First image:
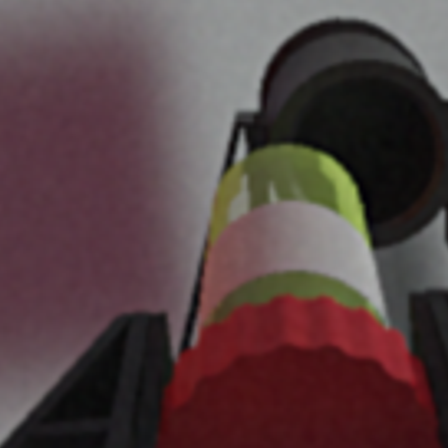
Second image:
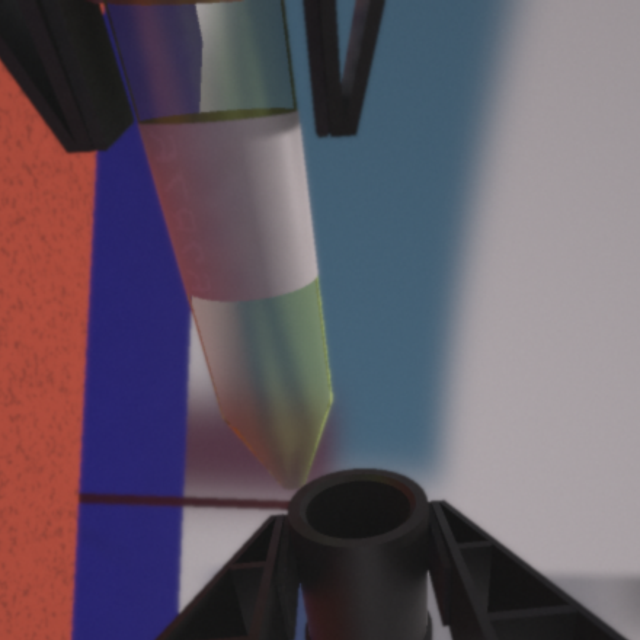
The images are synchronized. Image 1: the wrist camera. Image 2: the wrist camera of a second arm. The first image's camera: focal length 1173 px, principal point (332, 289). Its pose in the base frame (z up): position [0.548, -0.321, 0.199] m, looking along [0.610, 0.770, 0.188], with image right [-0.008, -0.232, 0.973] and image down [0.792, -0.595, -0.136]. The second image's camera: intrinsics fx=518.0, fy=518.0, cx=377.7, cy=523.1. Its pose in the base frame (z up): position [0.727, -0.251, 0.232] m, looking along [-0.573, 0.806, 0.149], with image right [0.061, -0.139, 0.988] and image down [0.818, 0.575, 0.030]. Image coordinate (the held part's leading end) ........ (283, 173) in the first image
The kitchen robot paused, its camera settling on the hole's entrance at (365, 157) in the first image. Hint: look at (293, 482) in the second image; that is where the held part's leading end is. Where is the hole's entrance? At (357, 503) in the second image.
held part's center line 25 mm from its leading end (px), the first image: (286, 229)
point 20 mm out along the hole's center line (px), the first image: (376, 184)
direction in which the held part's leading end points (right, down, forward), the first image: [-0.06, -0.41, 0.91]
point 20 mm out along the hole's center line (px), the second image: (350, 426)
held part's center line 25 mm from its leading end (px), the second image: (272, 380)
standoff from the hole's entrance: 7.5 mm
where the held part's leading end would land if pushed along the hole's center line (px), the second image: (297, 509)
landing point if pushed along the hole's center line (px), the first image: (282, 164)
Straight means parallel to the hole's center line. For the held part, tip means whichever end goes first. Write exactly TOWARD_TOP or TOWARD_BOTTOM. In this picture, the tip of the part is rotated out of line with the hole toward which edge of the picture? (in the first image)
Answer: TOWARD_TOP
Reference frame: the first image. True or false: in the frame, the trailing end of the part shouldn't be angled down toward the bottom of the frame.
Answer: True
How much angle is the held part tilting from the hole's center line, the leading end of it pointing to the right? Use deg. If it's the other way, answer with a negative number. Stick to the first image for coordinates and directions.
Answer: 0
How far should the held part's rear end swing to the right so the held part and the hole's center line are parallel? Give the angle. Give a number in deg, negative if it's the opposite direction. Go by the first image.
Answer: 0
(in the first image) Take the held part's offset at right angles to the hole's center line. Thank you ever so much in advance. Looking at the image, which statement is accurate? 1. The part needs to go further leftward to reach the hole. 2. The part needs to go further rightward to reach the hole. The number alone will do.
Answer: 2
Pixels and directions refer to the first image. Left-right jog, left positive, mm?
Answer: -14.2 mm
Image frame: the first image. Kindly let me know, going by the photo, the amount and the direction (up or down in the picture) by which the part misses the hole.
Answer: Down, 1.0 mm
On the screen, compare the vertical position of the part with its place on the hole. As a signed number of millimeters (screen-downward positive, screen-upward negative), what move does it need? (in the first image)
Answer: -1.0 mm
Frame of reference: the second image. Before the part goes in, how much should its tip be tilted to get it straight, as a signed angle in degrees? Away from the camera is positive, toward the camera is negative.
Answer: -6°
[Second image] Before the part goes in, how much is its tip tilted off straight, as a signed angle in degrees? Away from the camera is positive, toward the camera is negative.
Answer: +6°
